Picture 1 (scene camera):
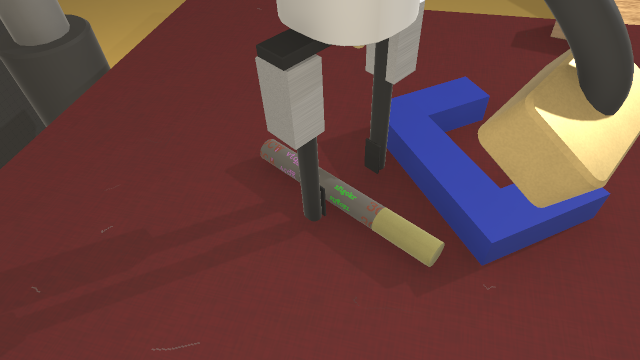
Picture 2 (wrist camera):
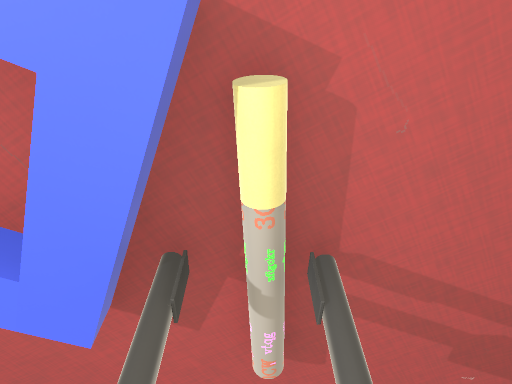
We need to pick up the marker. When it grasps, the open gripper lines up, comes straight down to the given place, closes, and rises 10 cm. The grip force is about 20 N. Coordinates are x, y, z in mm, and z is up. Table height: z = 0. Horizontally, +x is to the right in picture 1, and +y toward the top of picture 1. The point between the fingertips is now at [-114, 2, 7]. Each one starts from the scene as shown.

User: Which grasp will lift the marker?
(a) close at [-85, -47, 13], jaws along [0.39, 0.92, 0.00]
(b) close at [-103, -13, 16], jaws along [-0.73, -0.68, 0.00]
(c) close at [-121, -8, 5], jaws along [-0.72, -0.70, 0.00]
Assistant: (c)

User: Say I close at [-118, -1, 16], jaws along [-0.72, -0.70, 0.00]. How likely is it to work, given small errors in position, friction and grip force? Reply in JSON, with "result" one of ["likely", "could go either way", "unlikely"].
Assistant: {"result": "unlikely"}

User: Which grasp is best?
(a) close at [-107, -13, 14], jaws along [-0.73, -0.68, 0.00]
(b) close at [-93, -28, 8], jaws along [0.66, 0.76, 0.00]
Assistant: (b)

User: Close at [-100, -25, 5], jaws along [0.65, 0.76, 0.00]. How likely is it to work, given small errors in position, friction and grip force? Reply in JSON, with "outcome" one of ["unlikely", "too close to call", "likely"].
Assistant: {"outcome": "likely"}

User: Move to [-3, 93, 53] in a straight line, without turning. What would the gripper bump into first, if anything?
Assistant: The marker

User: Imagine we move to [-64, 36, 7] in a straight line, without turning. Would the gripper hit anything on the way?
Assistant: Yes.

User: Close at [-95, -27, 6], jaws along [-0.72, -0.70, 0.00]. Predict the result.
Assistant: It's held firmly, and lifts cleanly.

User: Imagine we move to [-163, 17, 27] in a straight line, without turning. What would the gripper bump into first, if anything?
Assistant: Nothing
